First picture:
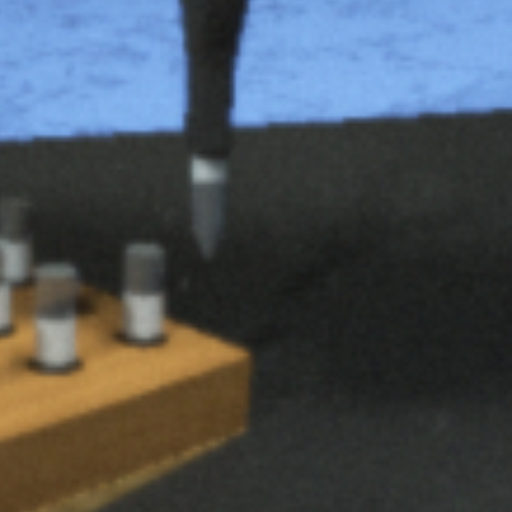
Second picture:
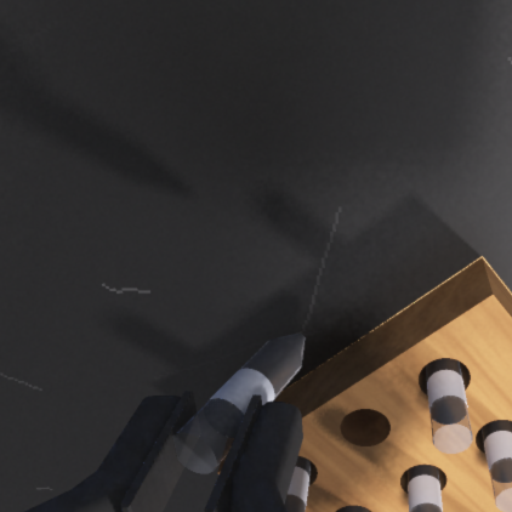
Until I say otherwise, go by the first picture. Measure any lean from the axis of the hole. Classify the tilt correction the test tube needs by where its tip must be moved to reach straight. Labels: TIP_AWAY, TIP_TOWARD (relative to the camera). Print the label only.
TIP_AWAY
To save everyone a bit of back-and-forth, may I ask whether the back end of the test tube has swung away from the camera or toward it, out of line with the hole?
Away
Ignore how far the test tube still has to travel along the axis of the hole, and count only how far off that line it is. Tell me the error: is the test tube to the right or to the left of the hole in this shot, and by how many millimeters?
To the right, 30.5 millimeters
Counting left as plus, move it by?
30.5 mm
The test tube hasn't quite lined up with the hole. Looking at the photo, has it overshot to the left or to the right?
It has overshot to the right.
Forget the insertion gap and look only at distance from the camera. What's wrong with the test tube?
Too far from the camera.
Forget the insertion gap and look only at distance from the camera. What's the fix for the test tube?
Move it toward the camera.
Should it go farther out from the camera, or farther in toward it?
Farther in toward the camera, 14.2 mm.
